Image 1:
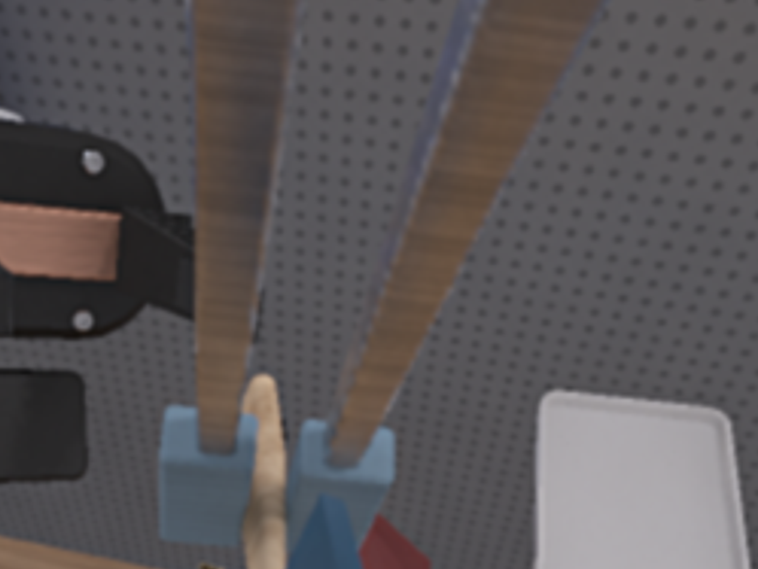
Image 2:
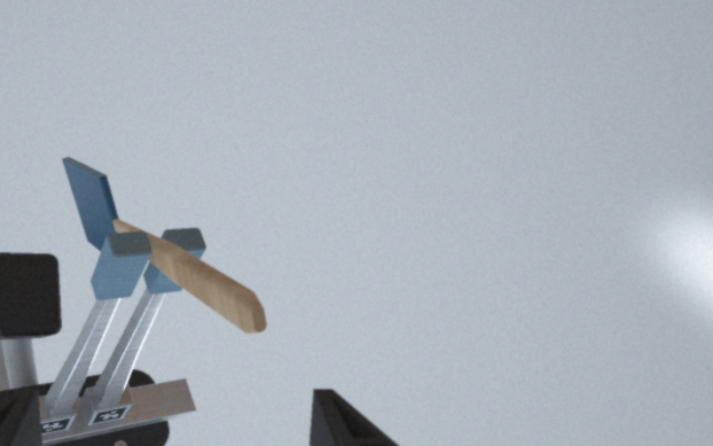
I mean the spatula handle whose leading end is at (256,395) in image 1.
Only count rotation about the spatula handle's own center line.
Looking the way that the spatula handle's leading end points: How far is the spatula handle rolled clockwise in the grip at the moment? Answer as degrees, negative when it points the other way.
16
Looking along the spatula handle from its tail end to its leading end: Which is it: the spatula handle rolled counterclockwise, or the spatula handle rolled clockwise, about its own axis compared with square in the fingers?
clockwise
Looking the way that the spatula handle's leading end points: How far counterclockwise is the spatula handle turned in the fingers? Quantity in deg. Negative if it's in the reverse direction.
-16
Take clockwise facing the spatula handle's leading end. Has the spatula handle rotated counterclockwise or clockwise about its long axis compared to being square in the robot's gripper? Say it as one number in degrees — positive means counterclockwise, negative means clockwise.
16
